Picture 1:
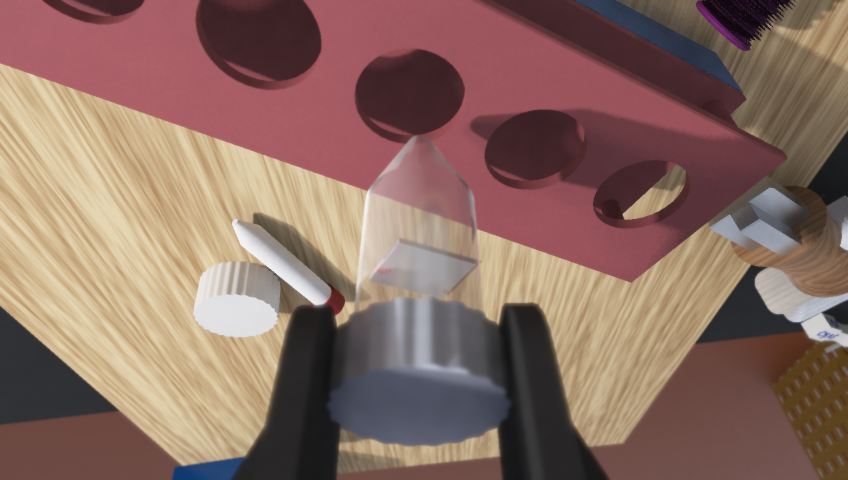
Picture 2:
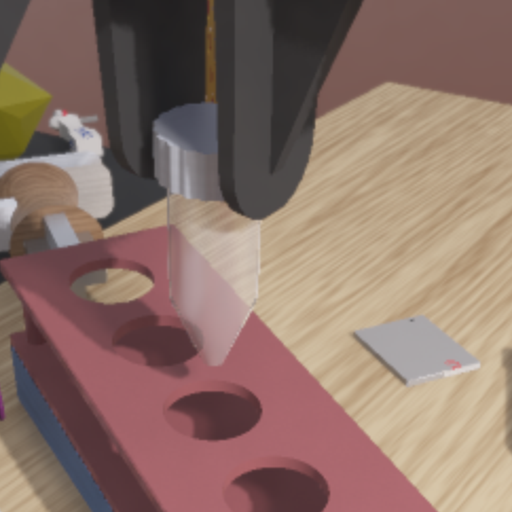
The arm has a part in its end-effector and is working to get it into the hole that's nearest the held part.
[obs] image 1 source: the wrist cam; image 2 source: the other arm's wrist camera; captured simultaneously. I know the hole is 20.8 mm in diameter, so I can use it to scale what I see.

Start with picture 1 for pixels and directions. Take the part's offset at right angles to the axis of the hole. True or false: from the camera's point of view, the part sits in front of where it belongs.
False

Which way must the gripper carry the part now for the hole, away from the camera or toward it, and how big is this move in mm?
Toward the camera, 2.4 mm.

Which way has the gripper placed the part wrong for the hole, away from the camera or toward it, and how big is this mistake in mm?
Away from the camera, 2.4 mm.

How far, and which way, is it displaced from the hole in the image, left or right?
1.8 mm right

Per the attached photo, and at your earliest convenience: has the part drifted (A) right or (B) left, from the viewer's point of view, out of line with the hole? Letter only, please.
A
